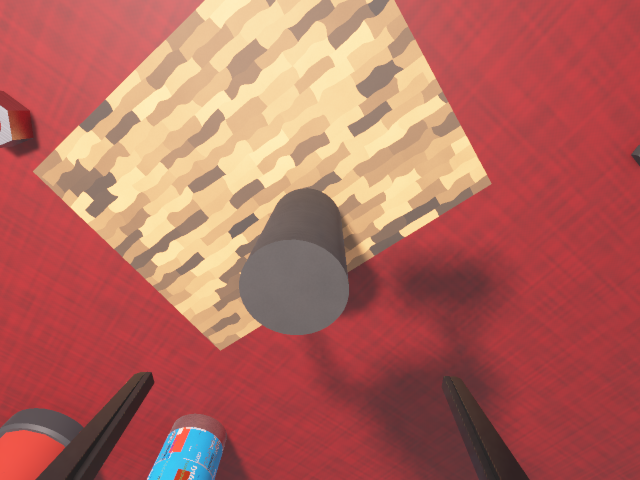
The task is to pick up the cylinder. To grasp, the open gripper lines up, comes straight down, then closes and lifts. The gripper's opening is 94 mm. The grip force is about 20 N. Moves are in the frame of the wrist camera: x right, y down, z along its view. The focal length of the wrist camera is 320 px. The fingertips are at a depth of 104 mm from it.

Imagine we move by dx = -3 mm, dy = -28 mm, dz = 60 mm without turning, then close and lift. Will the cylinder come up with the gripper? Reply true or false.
true

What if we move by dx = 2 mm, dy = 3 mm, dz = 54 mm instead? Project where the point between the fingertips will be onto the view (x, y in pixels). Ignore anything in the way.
(308, 336)

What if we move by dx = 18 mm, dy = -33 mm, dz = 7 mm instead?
(350, 276)
